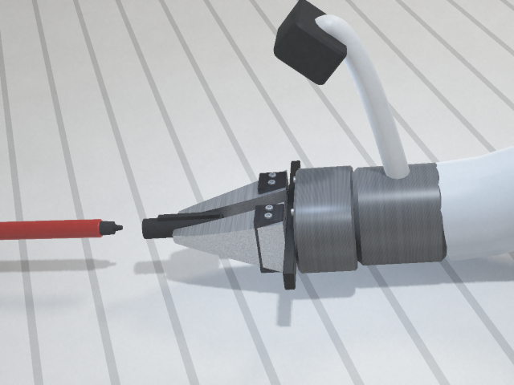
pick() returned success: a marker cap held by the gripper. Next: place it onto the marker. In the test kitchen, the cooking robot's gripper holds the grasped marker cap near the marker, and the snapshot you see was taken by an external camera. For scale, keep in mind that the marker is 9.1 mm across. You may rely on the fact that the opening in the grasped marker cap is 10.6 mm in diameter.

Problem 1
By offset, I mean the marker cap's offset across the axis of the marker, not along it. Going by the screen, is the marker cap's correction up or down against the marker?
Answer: The correction is up on the screen.
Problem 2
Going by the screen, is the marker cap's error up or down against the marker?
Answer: The error is down on the screen.
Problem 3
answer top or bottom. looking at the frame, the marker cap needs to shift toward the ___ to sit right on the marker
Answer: top
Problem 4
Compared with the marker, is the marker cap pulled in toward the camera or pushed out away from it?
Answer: Pulled in
